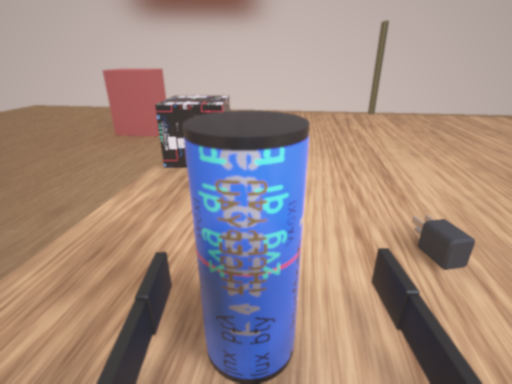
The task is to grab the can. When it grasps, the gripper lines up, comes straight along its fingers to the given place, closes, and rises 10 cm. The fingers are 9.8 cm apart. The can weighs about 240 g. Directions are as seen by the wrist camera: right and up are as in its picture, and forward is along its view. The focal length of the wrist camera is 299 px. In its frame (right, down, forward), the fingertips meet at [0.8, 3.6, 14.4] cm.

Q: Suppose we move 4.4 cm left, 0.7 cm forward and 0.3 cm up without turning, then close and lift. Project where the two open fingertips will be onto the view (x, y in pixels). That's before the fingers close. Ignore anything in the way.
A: [85, 260] and [281, 257]

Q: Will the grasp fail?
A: Yes

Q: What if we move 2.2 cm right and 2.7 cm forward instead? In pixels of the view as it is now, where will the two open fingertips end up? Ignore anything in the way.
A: [222, 257] and [393, 254]

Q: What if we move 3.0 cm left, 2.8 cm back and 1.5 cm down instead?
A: [70, 326] and [324, 320]

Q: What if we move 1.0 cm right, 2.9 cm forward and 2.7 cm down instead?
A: [201, 302] and [370, 298]

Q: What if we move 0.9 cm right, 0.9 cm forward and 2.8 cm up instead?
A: [192, 208] and [384, 206]
